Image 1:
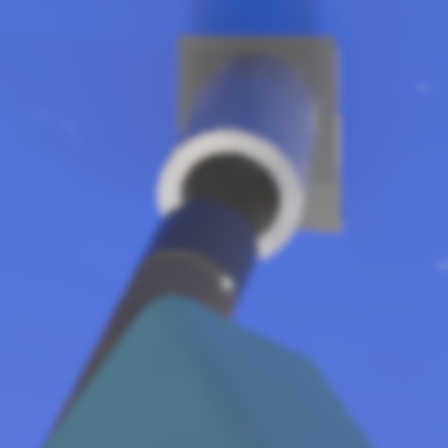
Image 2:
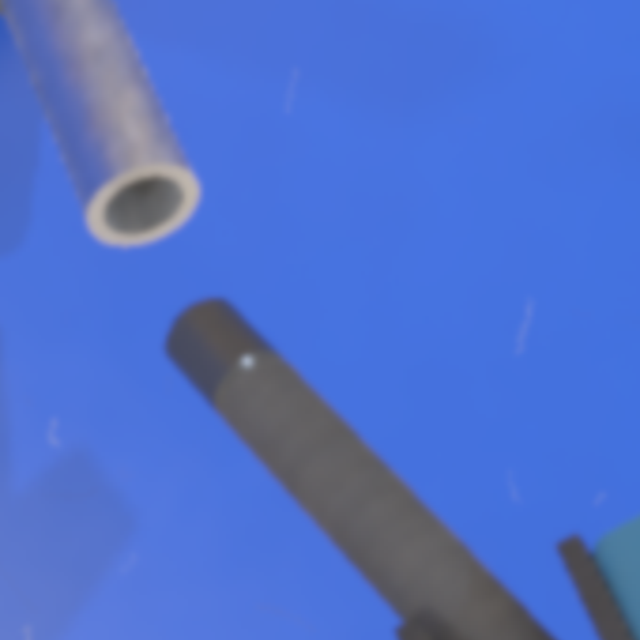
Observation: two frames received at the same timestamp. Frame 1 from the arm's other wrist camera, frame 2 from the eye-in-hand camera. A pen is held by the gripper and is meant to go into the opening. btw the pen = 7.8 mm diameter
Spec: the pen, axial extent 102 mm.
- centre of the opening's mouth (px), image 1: (229, 198)
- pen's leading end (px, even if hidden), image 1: (210, 237)
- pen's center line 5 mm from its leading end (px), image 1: (195, 269)
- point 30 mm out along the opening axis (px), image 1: (199, 299)
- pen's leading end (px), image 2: (194, 325)
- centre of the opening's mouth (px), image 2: (143, 205)
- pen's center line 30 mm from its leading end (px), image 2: (399, 545)
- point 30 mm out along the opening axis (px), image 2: (250, 457)
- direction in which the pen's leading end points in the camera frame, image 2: [-0.49, -0.52, 0.70]
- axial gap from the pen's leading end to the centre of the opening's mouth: 14.7 mm
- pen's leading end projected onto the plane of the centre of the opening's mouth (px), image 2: (145, 209)
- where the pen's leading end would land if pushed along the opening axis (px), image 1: (224, 192)

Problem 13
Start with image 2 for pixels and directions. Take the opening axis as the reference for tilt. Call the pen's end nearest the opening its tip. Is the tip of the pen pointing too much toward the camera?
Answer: No

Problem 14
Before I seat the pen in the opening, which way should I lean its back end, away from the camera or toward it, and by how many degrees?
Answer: Away from the camera, by 4.3 degrees.

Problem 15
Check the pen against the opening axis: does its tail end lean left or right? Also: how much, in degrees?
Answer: right, 15.8°

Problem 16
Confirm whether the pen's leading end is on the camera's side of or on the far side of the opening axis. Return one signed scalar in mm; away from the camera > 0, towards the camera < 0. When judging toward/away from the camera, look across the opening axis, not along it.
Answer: 0.6

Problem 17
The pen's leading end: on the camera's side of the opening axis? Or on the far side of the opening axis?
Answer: far side

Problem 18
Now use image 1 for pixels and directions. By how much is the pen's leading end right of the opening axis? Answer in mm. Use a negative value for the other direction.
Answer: -0.5
